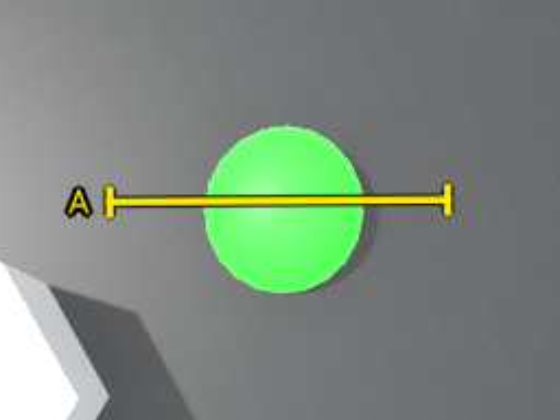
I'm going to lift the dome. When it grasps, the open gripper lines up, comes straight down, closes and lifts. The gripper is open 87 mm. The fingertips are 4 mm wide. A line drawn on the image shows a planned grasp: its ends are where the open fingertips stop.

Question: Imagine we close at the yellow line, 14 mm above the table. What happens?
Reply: It slips out of the fingers as they lift.
